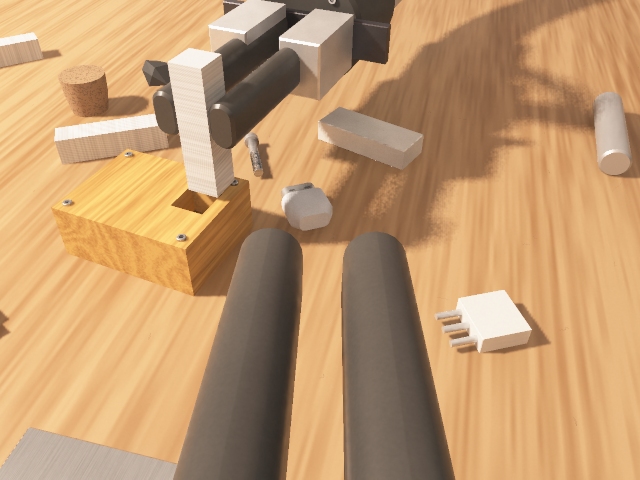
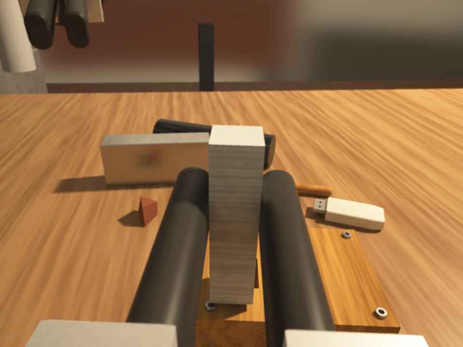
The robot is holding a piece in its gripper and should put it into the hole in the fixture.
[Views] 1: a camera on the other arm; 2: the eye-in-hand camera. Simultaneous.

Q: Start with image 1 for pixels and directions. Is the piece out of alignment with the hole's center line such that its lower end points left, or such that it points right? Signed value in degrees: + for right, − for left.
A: 0
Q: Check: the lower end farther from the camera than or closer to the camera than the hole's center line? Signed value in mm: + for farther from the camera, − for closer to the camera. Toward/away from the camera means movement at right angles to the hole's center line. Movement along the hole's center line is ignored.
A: 7.7
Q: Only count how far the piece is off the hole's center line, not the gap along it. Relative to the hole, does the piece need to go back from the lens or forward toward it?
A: Forward toward the lens, 7.7 mm.
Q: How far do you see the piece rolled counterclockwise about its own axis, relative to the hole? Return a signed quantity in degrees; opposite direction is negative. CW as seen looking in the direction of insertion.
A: 0
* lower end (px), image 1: [211, 184]
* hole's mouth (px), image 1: [196, 199]
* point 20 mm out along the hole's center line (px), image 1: [191, 165]
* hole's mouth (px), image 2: [237, 271]
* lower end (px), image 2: [231, 287]
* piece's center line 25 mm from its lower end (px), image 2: [233, 238]
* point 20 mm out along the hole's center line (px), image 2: [239, 235]
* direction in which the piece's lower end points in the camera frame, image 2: [-0.03, 0.88, 0.47]
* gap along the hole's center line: 2.4 mm
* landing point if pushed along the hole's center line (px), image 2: [231, 291]
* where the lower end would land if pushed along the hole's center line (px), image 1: [212, 188]
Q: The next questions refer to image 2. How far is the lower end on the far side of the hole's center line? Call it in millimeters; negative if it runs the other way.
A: -11.3
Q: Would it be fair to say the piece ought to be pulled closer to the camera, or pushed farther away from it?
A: pushed
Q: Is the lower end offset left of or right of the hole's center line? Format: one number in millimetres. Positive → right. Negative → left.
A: -2.1
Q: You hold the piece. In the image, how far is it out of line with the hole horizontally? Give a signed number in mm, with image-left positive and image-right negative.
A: +2.1 mm
